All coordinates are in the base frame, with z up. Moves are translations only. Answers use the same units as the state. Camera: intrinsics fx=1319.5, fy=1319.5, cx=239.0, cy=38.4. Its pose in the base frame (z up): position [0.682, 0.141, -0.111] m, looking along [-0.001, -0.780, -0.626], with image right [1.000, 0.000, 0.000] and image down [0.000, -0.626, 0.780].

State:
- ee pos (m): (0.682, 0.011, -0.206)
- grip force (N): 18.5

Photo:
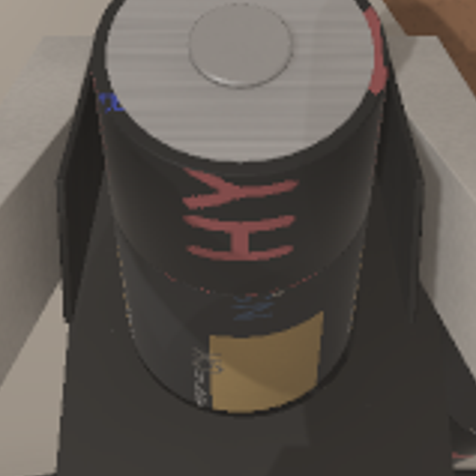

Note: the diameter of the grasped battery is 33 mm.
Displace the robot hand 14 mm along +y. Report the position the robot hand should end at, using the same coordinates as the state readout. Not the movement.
(0.682, 0.025, -0.206)

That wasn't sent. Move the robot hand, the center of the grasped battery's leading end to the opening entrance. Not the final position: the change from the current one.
(0.000, 0.000, 0.000)

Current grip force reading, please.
18.5 N
